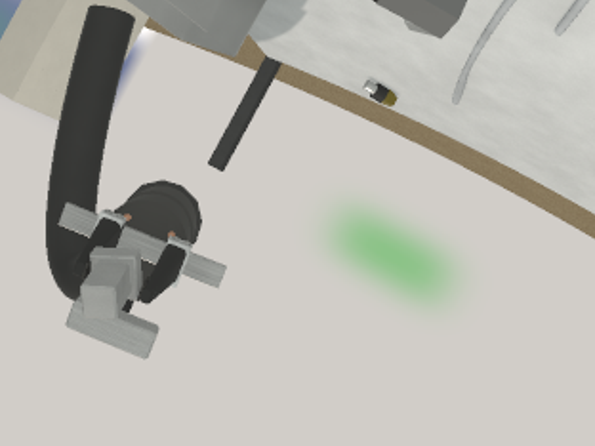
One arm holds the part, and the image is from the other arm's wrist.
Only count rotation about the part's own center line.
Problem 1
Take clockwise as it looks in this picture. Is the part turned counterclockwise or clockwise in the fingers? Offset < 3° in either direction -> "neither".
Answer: Counterclockwise

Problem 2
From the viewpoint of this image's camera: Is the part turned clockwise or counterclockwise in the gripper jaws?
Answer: Counterclockwise

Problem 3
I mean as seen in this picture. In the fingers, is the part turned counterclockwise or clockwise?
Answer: Counterclockwise
